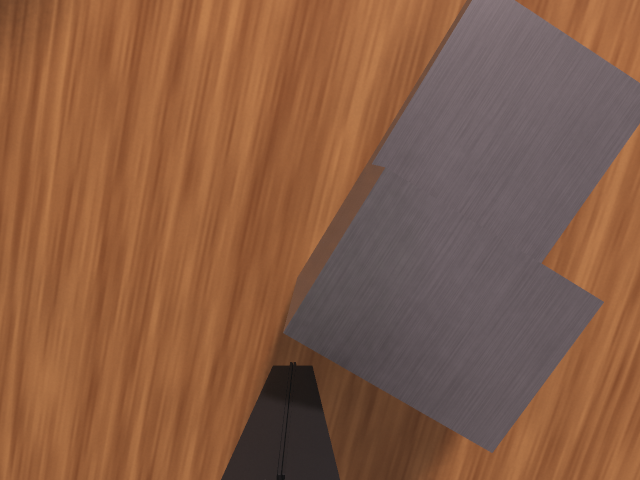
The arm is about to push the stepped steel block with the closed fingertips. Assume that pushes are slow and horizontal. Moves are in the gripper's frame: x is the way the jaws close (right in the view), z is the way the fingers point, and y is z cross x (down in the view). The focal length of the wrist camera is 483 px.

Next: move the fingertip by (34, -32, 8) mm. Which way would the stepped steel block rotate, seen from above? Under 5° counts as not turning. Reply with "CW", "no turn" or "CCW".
no turn
